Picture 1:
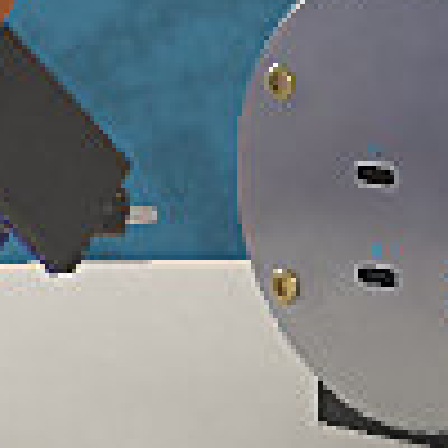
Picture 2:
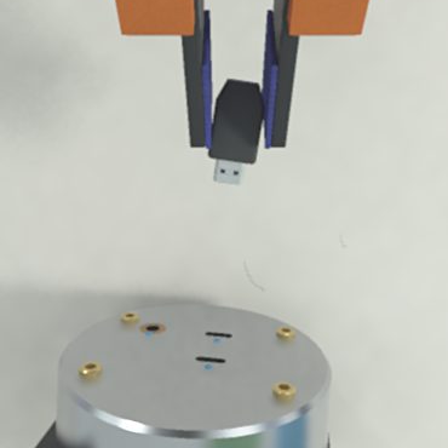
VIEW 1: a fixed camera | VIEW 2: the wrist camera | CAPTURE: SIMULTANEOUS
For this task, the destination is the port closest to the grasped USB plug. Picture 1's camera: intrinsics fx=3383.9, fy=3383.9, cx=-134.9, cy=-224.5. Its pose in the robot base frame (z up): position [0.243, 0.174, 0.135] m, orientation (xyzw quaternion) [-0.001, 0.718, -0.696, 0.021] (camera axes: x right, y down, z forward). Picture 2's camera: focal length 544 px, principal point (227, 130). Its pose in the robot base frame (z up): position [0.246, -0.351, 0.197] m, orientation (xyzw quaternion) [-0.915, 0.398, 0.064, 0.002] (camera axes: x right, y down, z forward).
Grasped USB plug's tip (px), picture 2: (227, 182)
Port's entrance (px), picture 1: (375, 175)
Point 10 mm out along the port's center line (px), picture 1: (333, 182)
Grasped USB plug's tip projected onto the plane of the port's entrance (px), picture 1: (365, 178)
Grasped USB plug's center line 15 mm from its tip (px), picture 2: (235, 129)
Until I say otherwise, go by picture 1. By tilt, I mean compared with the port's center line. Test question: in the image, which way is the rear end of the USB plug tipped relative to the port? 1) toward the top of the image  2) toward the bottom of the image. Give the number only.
1
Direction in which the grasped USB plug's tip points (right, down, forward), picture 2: [-0.15, 0.96, 0.22]
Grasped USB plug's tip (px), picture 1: (141, 215)
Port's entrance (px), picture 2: (210, 360)
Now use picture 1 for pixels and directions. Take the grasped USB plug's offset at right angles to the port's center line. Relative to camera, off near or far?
Far
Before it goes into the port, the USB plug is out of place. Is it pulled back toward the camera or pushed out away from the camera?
Pushed out
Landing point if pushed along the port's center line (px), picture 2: (219, 359)
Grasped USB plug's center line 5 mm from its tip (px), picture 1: (115, 213)
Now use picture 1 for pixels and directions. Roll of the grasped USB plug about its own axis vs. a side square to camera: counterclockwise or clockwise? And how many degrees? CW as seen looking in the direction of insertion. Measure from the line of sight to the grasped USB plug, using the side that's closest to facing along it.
Can't tell exactly from this view: somewhere between 6° clockwise and 23° counterclockwise. I'd look again from closer, or from another side.
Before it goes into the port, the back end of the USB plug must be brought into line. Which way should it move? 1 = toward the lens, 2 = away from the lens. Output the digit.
1
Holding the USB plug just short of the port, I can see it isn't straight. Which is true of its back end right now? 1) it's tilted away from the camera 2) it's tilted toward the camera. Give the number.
1
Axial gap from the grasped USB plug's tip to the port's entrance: 50.3 mm
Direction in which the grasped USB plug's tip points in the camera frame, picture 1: [0.85, 0.12, 0.52]
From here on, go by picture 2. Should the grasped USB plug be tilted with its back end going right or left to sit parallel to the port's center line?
Left
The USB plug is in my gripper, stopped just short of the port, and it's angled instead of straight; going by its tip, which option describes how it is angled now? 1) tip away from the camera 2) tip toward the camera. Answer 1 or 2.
1
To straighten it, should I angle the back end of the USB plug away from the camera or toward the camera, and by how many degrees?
Away from the camera, 10 degrees
